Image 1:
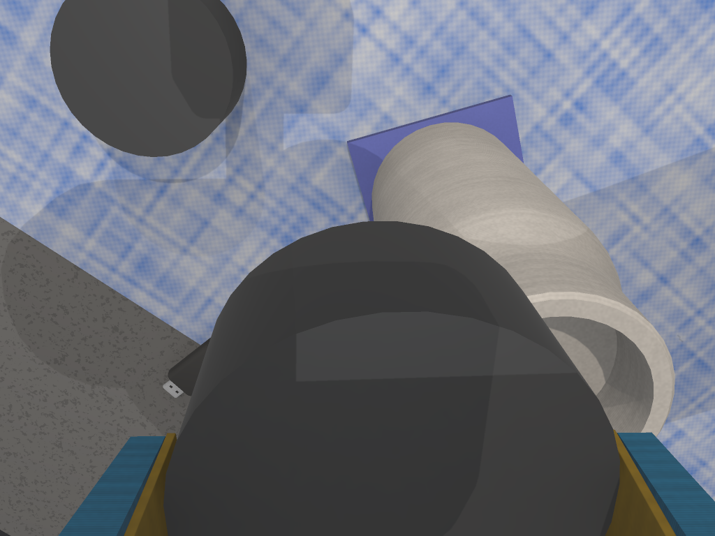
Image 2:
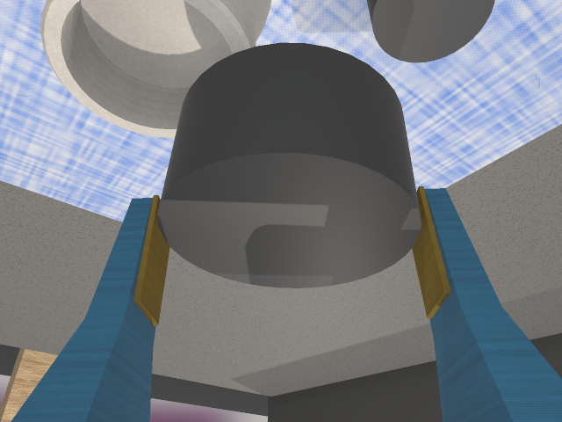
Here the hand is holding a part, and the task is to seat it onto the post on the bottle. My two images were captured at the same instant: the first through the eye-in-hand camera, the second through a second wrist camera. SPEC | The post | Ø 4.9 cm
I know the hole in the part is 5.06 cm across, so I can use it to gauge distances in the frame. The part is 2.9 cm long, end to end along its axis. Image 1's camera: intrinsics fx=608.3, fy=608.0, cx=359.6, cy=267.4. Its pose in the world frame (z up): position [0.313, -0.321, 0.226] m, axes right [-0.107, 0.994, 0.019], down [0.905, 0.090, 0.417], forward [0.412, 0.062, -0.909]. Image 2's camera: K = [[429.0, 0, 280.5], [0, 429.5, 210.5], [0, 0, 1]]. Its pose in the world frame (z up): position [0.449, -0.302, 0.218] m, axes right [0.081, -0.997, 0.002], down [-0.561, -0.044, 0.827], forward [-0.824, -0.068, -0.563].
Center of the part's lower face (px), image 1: (376, 378)
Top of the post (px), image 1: (547, 408)
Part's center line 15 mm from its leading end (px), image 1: (384, 437)
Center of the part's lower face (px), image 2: (291, 137)
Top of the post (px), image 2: (151, 68)
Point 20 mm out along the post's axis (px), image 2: (136, 128)
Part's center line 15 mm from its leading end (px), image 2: (289, 185)
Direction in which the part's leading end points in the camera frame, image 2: [0.04, -0.84, 0.55]
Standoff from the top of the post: 10 mm
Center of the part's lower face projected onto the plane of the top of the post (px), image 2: (290, 110)
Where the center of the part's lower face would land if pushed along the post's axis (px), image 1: (373, 346)

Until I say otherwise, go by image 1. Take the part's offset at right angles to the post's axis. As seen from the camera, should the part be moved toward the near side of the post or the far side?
far

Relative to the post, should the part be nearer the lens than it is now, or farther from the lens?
Farther

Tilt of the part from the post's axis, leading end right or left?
Left

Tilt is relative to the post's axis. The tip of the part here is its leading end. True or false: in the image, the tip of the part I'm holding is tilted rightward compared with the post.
False

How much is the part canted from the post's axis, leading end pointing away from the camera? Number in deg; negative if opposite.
0

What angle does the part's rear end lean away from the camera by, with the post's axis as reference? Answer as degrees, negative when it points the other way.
0

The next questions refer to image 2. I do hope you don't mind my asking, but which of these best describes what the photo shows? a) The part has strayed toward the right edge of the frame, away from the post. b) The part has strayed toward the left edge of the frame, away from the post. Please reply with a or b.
a

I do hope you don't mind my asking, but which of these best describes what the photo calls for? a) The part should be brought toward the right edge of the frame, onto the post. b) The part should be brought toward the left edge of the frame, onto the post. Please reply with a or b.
b
